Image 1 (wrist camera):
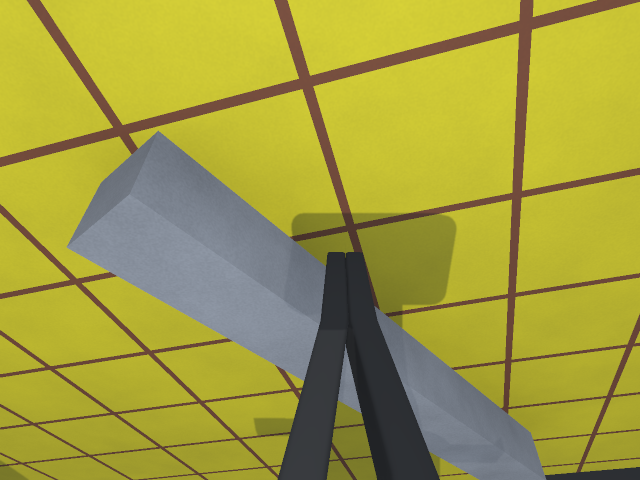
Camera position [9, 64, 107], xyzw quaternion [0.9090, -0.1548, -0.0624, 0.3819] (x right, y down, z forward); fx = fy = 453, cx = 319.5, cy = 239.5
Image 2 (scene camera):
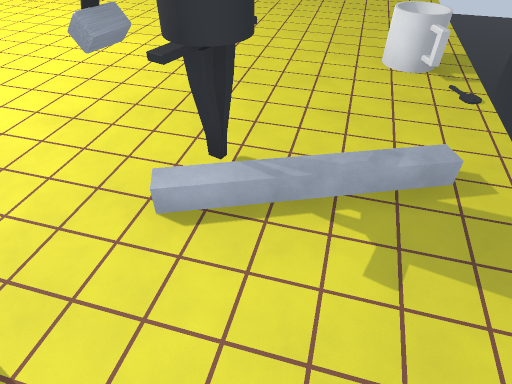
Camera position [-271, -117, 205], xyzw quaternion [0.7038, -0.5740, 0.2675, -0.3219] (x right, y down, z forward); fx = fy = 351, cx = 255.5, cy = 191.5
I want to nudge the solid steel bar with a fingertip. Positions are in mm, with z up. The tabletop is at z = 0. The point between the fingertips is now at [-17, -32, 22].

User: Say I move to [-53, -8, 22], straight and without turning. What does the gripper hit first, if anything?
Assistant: The solid steel bar
